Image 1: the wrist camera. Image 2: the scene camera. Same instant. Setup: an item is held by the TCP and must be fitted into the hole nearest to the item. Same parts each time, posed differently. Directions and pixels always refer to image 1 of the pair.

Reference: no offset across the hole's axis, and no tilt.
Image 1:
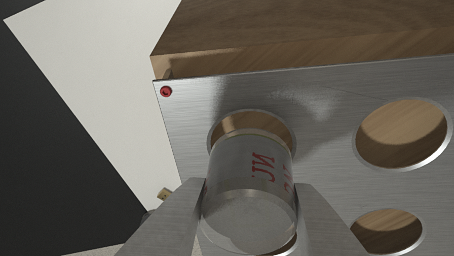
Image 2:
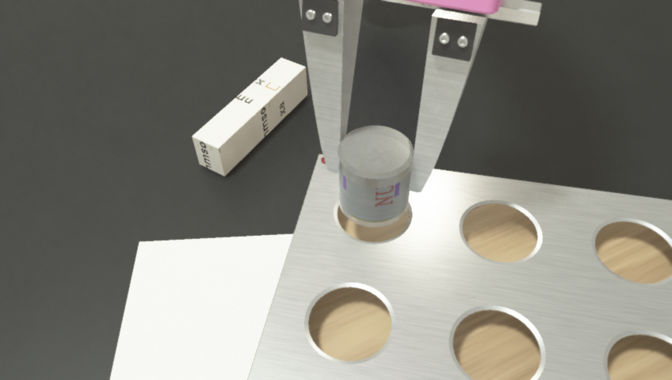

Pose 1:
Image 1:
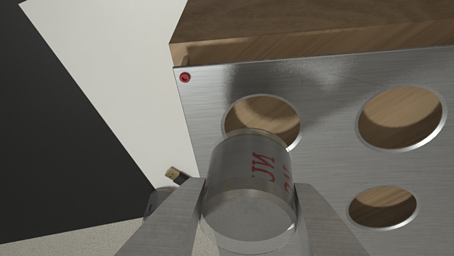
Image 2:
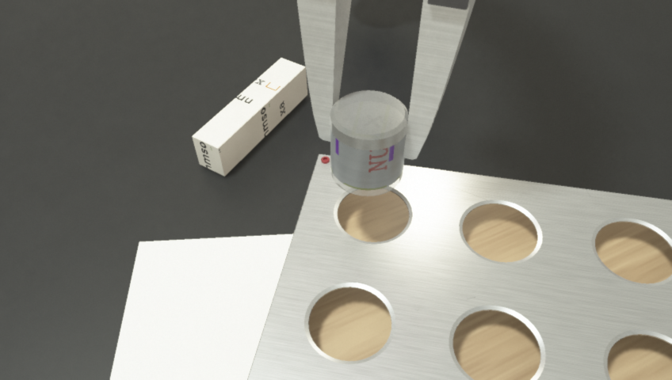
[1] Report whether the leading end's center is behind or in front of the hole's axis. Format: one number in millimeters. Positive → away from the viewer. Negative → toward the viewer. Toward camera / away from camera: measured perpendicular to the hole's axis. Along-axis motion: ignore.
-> -3.8
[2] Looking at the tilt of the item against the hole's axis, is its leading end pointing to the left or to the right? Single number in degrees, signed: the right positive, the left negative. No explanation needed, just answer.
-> 0
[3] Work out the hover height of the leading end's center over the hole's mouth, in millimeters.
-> 28.0 mm

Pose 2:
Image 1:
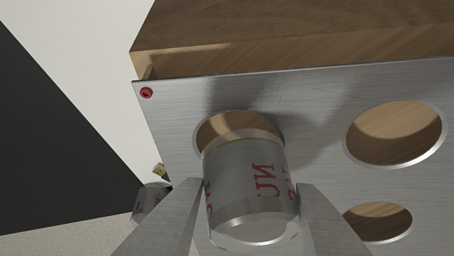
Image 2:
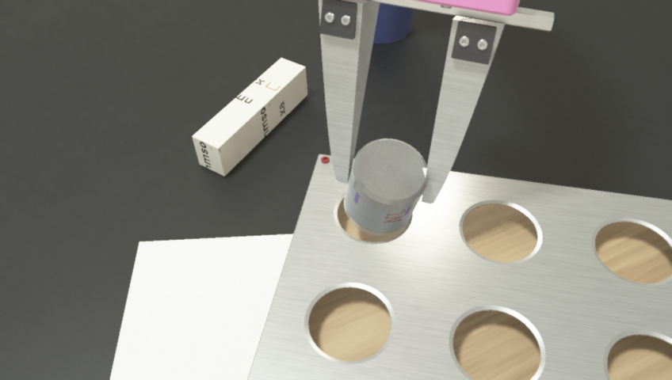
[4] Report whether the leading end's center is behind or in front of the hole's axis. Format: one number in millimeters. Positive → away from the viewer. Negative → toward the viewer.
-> -1.5
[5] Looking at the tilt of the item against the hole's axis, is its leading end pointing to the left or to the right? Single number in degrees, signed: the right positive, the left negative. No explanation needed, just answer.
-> -12
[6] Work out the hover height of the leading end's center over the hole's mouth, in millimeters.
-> 5.0 mm
